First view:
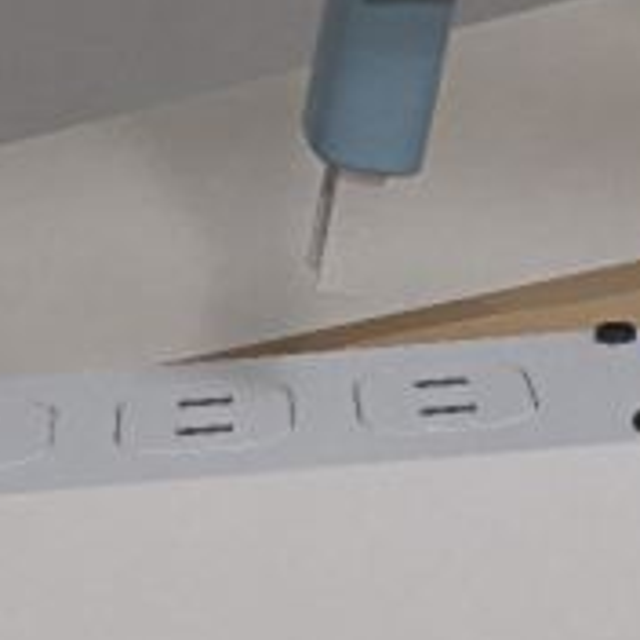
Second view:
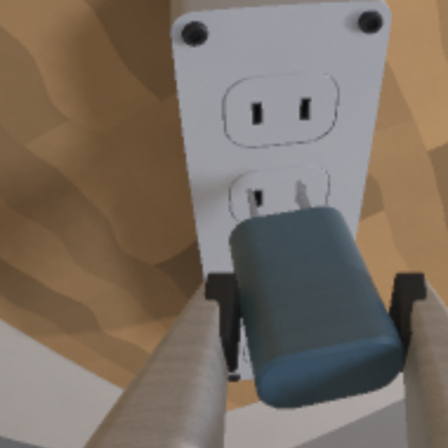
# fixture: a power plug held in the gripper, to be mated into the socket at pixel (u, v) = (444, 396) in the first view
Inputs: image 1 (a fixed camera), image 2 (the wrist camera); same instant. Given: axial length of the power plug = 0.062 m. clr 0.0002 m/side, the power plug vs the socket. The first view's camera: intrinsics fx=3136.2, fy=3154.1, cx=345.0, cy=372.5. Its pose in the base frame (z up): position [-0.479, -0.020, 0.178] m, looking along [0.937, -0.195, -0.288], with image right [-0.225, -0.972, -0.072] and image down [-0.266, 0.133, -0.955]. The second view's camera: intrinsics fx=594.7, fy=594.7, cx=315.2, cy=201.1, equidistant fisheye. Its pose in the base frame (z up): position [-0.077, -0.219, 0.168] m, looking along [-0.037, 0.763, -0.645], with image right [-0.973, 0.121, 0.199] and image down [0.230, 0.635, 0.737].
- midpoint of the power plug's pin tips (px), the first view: (333, 283)
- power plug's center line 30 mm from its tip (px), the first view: (375, 70)
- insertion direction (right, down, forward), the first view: [0.07, 0.95, 0.29]
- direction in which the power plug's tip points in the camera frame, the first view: [-0.19, 0.94, 0.28]
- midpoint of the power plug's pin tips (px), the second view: (274, 194)
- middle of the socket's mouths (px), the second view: (281, 111)
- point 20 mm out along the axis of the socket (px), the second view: (294, 164)
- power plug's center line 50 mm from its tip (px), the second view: (317, 331)
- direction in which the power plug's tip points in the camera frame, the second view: [-0.22, -0.54, 0.82]
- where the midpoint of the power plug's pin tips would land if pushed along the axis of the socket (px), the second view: (265, 151)
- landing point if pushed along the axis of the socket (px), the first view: (341, 395)
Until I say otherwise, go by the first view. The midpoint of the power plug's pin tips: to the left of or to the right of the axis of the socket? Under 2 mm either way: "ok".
left
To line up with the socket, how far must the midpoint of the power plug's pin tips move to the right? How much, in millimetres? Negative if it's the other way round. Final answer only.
14.1
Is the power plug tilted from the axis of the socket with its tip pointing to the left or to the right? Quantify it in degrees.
left, 15°
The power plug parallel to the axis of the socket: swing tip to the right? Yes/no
yes
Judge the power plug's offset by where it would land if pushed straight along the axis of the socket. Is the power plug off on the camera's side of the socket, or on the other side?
the other side
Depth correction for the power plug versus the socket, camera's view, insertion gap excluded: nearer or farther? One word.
nearer
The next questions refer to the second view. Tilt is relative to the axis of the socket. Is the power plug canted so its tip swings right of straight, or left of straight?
Left
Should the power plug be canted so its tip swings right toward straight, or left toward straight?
Right
